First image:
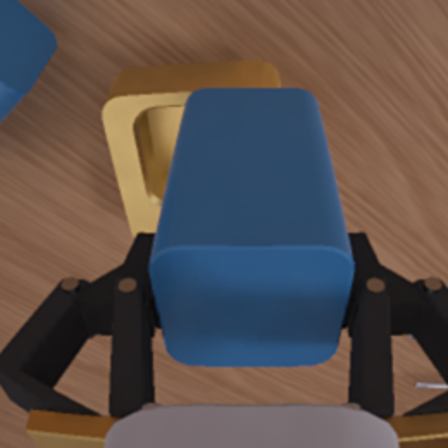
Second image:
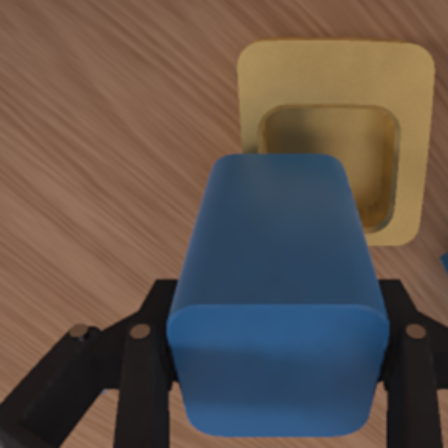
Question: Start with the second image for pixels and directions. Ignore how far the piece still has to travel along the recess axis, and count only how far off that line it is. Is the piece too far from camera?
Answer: Yes

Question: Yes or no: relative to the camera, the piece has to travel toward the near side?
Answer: Yes

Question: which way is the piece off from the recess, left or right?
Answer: left

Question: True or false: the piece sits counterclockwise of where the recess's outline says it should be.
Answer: False.

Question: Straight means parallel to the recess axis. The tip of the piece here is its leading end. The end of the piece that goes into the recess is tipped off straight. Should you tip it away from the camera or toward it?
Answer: away

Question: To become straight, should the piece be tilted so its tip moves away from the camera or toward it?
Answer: It should be tilted so its tip moves away from the camera.

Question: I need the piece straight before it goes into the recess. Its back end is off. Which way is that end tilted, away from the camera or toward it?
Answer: Away from the camera.
